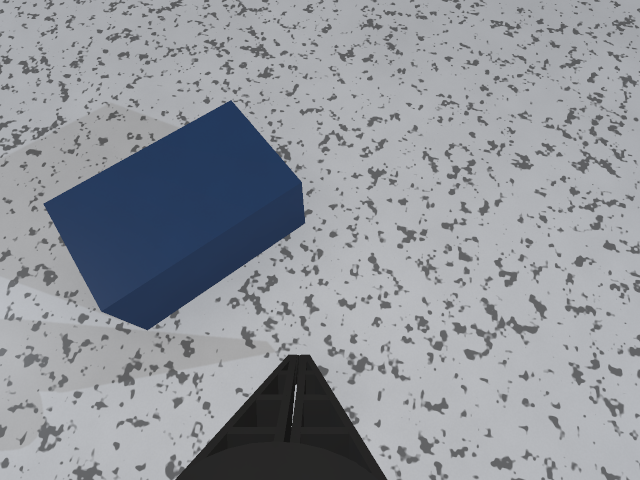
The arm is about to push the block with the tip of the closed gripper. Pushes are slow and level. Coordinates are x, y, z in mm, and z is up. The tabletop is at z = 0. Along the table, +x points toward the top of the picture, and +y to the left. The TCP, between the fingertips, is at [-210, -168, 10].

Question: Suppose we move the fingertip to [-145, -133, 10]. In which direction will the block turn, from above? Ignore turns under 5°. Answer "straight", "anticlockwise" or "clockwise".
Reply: anticlockwise

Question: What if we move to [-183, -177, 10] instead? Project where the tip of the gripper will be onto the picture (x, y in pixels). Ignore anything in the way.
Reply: [318, 302]

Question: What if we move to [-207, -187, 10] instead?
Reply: [339, 351]

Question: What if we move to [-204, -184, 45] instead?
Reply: [334, 332]

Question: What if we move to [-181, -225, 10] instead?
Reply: [412, 299]
